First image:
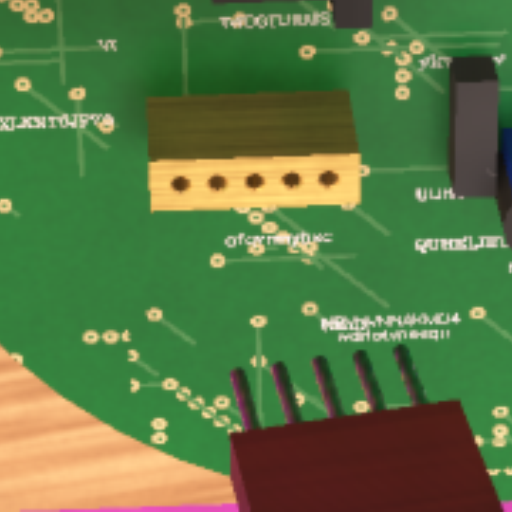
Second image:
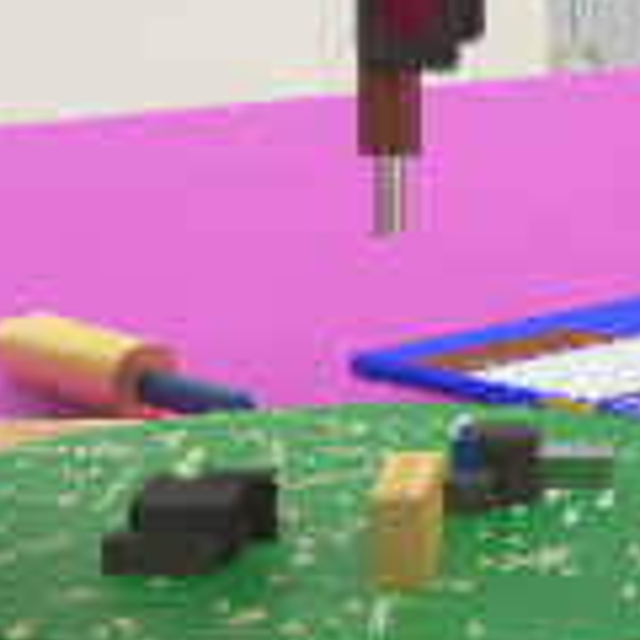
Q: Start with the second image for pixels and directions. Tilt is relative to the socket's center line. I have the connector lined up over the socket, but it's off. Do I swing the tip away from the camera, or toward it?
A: Away from the camera.

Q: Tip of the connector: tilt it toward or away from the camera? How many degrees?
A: Away, 8°

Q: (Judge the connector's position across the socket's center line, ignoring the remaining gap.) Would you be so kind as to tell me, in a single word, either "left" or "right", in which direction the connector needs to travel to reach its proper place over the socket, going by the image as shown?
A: right

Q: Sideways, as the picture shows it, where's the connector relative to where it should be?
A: Too far left

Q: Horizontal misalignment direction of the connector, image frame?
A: left

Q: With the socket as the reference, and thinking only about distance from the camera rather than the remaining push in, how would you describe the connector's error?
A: Further from the camera than the target
